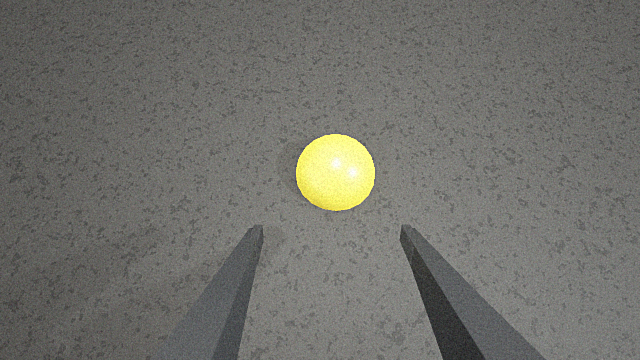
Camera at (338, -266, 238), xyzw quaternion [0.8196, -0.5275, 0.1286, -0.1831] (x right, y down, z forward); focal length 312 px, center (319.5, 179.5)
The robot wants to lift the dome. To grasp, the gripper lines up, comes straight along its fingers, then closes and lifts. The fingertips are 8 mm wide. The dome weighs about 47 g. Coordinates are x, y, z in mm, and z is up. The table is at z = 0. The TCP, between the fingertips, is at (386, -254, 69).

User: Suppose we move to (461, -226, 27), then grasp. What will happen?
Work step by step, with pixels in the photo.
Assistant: Open fingertips: (285, 148) and (382, 149)
Their height above the table: 27 mm
Way in: clear.
The fingers overlap it by 14 mm from their tips.
They meet a corner or a slope.
That's too steep for friction to hold.
Answer: It slips out of the fingers as they lift.

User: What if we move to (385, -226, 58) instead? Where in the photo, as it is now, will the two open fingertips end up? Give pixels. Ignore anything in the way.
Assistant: (223, 220) and (350, 220)

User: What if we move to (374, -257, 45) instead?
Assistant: (263, 263) and (388, 262)

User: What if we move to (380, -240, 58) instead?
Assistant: (239, 238) and (369, 237)

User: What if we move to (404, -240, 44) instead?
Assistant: (262, 211) and (377, 211)

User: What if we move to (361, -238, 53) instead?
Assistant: (221, 268) and (353, 268)

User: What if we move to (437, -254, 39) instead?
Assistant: (304, 180) and (411, 180)

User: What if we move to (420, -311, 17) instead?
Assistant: (365, 243) and (470, 243)

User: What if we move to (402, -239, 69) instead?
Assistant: (253, 197) and (383, 197)
